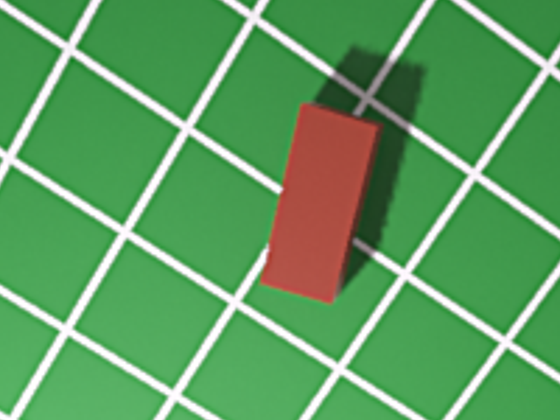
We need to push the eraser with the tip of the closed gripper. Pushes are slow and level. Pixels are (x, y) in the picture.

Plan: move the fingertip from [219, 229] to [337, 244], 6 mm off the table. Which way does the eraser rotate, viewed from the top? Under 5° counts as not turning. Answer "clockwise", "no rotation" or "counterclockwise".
counterclockwise
